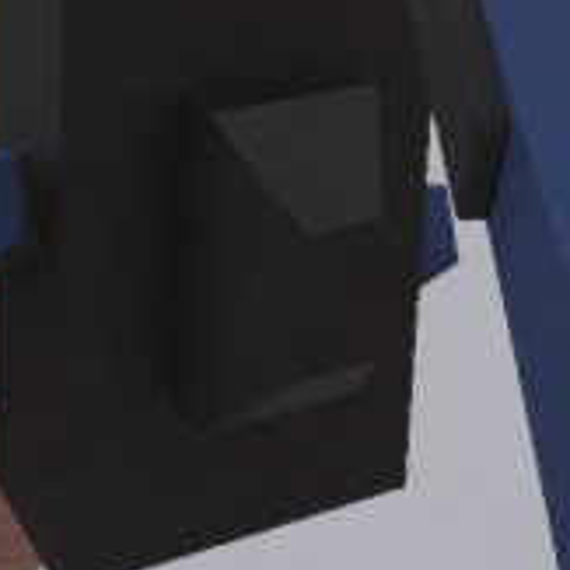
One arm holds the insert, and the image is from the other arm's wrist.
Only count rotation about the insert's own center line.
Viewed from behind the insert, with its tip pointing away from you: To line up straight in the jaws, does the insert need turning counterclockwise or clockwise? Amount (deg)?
counterclockwise, 14°
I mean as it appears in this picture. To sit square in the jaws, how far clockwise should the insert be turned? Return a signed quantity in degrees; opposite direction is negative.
14
